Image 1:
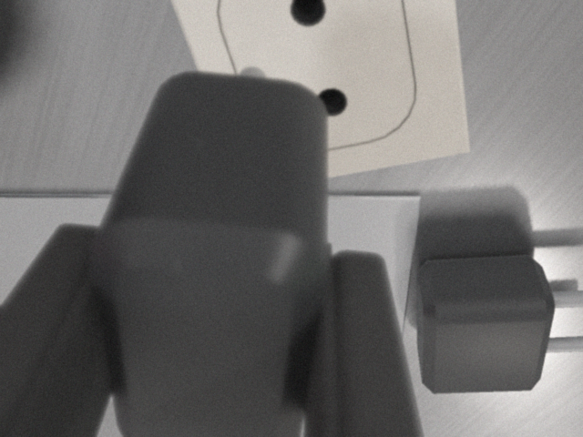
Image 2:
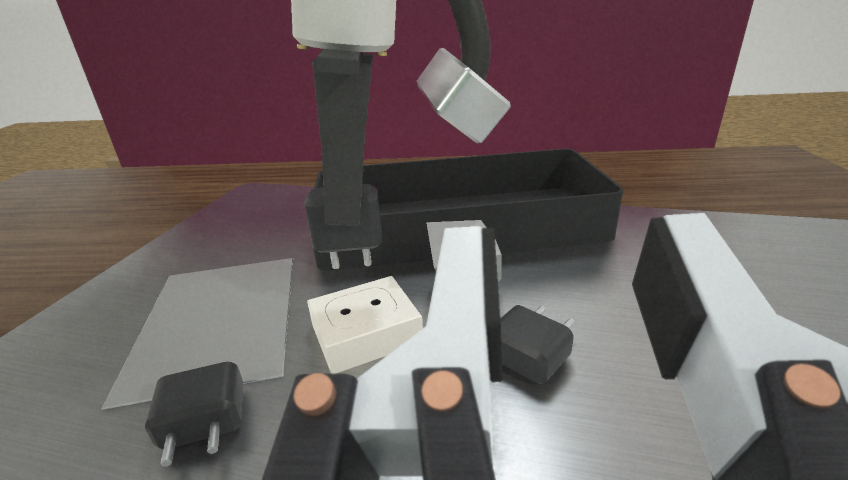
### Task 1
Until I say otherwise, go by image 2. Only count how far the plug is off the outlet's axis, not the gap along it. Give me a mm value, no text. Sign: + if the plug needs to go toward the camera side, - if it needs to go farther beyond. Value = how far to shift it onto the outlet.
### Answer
11.0

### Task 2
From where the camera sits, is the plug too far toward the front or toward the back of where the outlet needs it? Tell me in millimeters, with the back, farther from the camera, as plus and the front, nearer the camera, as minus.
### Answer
+11.0 mm

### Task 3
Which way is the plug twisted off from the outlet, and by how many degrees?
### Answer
Clockwise, 20°

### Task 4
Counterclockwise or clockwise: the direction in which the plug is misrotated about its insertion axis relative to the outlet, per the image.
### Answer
clockwise

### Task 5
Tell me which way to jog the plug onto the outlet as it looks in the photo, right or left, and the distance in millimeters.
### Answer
Right, 1.5 millimeters

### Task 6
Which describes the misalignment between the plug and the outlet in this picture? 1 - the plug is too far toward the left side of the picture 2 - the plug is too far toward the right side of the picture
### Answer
1

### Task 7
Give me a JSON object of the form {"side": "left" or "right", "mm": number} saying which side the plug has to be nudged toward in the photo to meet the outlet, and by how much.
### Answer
{"side": "right", "mm": 1.5}
